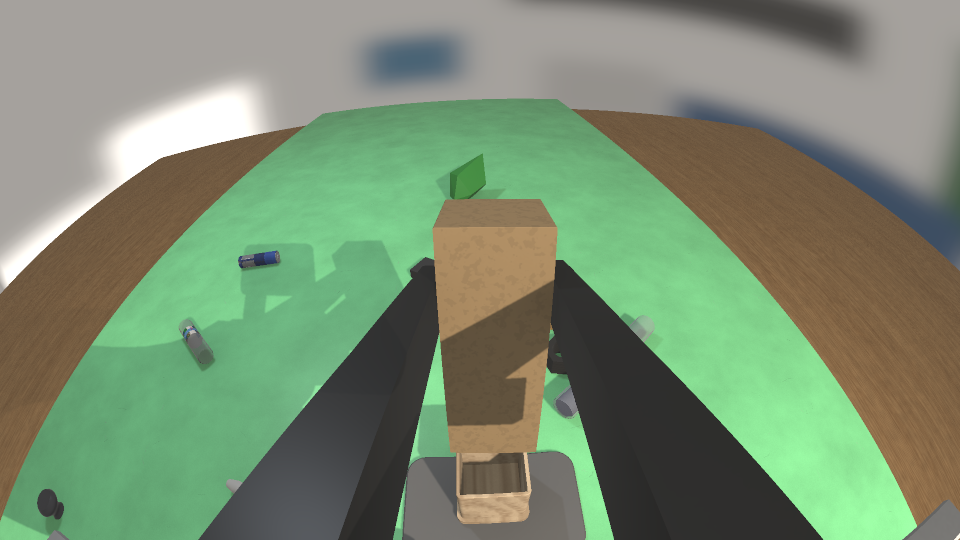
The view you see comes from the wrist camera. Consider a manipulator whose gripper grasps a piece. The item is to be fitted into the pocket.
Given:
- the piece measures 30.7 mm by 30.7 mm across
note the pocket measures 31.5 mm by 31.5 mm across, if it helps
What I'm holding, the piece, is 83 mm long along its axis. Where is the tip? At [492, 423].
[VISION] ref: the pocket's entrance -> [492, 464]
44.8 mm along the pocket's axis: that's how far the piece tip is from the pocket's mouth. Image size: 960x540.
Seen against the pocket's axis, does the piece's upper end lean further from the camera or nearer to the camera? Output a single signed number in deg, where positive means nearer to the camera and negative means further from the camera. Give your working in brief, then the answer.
If it were straight, the piece would be seen about 31° from end-on
It's seen about 43° from end-on
Its upper end leans 43 - 31 = 12° further from the camera, so its tip points nearer to the camera
Final answer: -12

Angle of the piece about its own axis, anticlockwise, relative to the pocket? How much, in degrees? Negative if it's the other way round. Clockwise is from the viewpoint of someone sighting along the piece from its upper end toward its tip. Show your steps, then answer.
Across its tip, its midline runs from [453, 422] to [532, 422]
Matched to the pocket, that would run from [453, 424] to [532, 421]
So it's rolled about 3° clockwise
Final answer: -3

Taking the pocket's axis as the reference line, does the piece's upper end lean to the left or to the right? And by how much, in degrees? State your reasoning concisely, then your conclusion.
Tip at [492, 423]
50 mm back along its center line: [493, 312]
If it were straight, that would be at [493, 334]
The difference has a component of 0.4 px to the right
At about 3.3 px/mm, that's 0.4 / 3.3 = 0.1 mm
Its upper end leans asin(0.1 / 50) = 0° that way
Final answer: 0°

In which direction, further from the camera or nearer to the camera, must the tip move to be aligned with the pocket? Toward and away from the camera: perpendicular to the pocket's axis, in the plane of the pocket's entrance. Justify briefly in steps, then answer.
Tip at [492, 423], pocket at [492, 464]
Gap along the axis ≈ 44.8 mm
Pushed straight in, it lands at [492, 469]
Its miss has a component of 5.0 px nearer to the camera
Scale that way ≈ 1.81 px/mm
Offset = 5.0 / 1.81 = 2.8 mm
Final answer: further

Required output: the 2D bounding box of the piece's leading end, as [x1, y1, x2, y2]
[450, 396, 536, 452]

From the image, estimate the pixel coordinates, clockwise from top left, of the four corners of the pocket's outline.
[459, 438], [521, 435], [527, 491], [459, 494]

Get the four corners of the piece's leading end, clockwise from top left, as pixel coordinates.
[455, 396], [528, 396], [536, 452], [450, 452]

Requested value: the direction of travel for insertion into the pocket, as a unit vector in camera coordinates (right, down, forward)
[0.02, 0.81, 0.59]

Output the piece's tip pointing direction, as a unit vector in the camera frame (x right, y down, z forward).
[0.01, 0.92, 0.40]
